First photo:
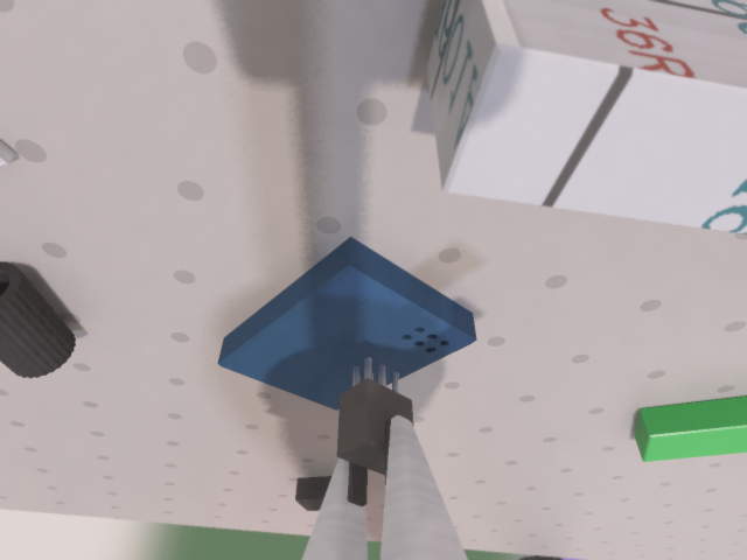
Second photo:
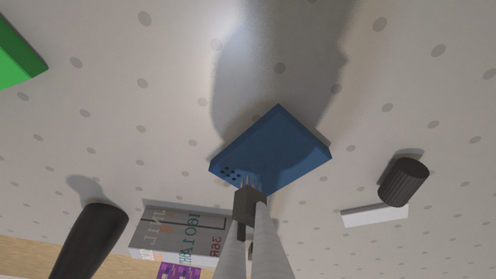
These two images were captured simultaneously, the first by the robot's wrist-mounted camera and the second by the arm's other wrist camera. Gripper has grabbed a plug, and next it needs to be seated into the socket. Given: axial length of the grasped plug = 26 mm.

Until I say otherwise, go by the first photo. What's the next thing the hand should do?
Swing the plug's back end 5° further from the camera, pivoting on its tip. Move the plug 14.4 mm to the right and 2.1 mm nearer to the camera. Then slide it straight in.
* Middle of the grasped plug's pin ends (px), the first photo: (375, 370)
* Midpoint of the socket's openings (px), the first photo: (425, 340)
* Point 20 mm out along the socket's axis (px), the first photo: (429, 405)
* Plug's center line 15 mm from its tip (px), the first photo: (376, 418)
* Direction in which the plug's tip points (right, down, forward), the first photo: [0.00, -0.71, 0.70]
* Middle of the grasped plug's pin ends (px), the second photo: (251, 181)
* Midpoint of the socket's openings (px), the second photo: (230, 174)
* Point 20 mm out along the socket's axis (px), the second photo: (227, 199)
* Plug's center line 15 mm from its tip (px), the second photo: (250, 202)
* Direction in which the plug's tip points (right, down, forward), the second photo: [0.05, -0.71, 0.70]
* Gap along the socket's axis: 8.1 mm
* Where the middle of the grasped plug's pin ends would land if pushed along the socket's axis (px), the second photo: (251, 171)
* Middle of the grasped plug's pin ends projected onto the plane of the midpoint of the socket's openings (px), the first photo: (376, 346)
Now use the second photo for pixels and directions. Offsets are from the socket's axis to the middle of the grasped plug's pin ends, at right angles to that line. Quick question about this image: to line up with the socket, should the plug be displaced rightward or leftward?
It should be displaced leftward.
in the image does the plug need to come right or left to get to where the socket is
left
